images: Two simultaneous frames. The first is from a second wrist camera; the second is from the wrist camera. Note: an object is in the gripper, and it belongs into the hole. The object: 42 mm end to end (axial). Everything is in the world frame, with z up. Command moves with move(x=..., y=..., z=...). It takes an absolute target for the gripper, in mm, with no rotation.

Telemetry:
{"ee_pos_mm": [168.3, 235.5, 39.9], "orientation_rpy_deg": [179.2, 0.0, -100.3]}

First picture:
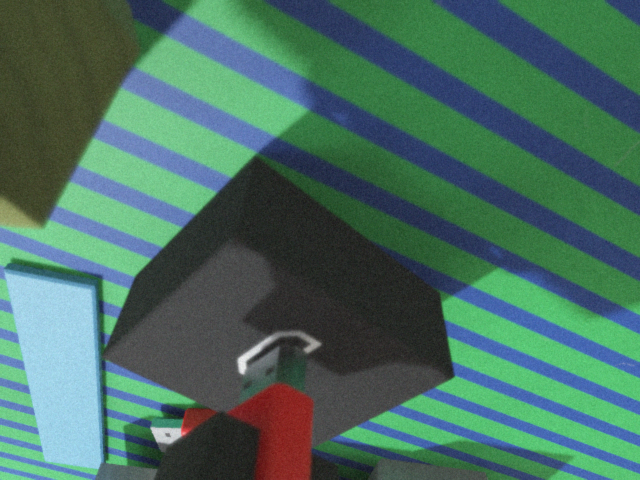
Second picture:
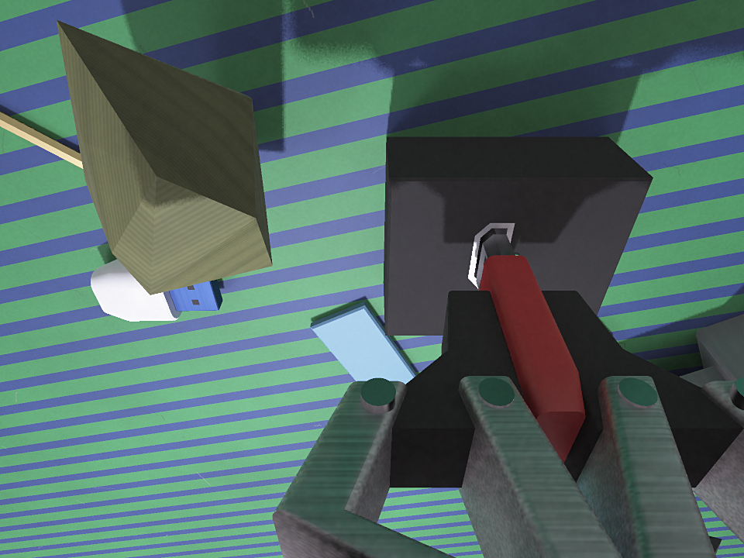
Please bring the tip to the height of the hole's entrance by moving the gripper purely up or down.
move(x=168.3, y=235.5, z=38.2)

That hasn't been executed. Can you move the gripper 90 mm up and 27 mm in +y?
move(x=168.3, y=262.5, z=129.9)
